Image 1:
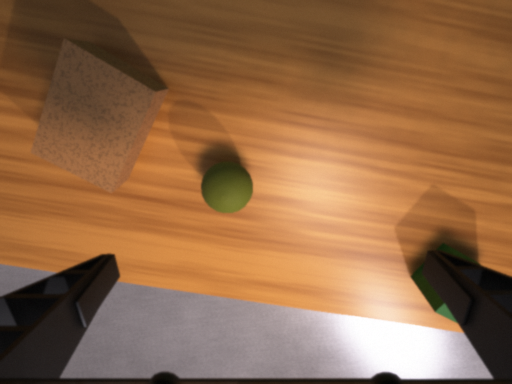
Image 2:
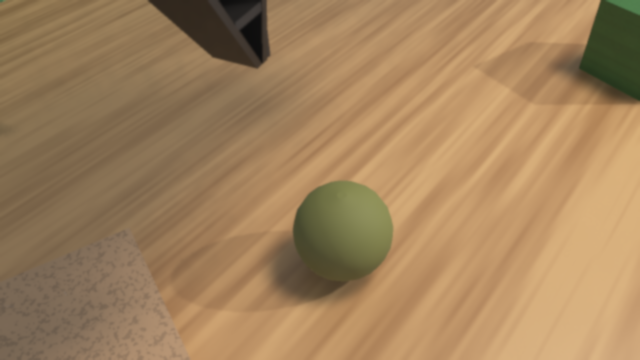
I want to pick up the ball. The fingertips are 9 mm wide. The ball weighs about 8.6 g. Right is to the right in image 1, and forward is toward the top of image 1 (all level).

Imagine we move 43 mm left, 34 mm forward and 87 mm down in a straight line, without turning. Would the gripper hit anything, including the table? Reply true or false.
true
